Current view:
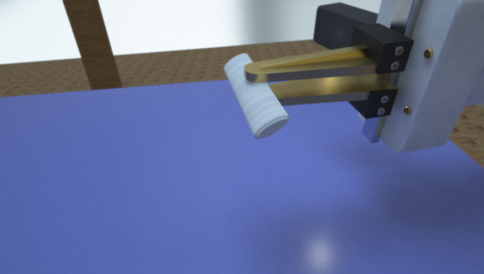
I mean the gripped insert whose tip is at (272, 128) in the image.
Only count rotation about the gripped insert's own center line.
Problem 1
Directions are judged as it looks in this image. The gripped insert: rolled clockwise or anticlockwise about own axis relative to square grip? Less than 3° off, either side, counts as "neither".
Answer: Anticlockwise

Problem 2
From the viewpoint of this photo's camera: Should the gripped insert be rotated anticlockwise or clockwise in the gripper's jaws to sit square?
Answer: Clockwise

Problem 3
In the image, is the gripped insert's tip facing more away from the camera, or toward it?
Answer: Toward
